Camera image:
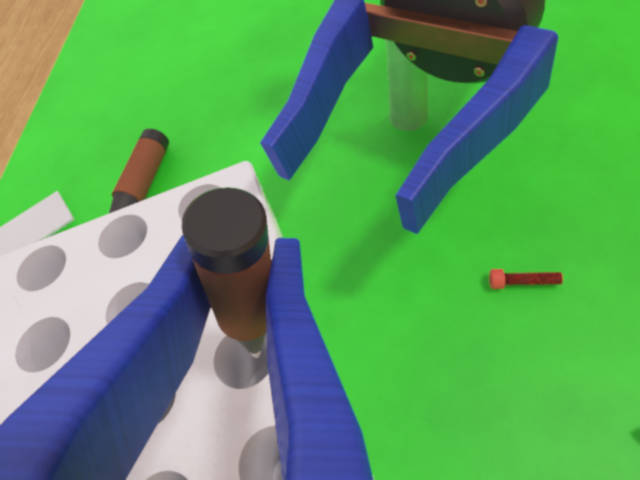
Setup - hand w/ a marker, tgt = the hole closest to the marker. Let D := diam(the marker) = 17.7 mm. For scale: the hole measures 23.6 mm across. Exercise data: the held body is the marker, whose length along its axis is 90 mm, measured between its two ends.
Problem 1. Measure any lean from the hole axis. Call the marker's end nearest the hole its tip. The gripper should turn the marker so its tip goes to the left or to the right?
So the tip goes to the right.
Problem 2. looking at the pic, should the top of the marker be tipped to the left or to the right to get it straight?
left
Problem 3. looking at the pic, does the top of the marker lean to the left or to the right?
right
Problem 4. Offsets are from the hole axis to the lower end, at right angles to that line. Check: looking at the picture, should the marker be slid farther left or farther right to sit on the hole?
Farther left
